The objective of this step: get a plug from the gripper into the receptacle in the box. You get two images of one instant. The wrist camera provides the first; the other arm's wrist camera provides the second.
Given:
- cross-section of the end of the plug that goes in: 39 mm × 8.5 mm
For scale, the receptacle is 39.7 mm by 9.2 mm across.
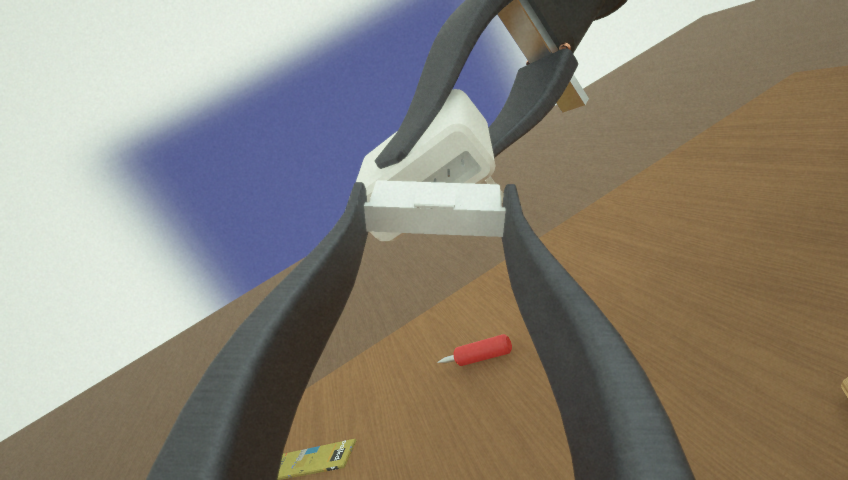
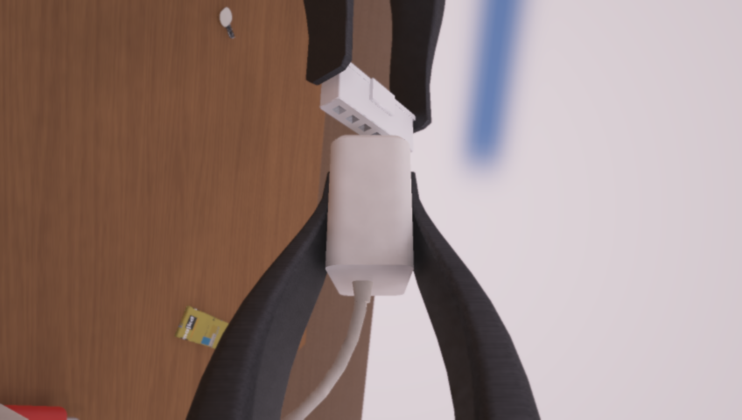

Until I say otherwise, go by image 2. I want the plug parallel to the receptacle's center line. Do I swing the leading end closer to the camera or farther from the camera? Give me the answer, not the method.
Farther
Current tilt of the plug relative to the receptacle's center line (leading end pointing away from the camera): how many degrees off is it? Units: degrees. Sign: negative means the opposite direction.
-3
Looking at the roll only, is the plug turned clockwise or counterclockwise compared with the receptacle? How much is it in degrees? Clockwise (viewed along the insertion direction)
Clockwise, 39 deg
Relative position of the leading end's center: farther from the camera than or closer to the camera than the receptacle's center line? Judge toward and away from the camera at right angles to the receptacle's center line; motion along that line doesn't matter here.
Closer
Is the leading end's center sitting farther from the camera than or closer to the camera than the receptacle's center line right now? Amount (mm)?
Closer, 6.2 mm
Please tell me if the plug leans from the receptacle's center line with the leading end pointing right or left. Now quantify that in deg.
0 deg
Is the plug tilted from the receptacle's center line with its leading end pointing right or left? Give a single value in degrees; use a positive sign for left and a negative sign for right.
0
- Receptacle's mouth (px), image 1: (428, 192)
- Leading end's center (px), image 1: (437, 193)
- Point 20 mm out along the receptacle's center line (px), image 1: (425, 223)
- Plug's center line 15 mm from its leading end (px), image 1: (434, 219)
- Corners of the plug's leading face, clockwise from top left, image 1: (375, 179), (500, 184), (497, 207), (377, 202)
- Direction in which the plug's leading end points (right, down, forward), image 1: [0.07, -0.58, 0.81]
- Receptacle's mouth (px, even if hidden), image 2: (364, 169)
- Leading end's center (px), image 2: (370, 131)
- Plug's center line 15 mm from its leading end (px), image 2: (371, 95)
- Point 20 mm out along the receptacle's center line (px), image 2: (364, 117)
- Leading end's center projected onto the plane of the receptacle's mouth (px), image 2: (370, 161)
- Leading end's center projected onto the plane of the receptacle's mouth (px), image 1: (437, 178)
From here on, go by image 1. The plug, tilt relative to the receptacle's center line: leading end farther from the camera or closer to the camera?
Closer
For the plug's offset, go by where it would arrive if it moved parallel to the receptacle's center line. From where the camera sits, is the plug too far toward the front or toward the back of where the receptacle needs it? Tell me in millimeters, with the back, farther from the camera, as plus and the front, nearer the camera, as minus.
-5.7 mm
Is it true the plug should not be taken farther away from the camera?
No
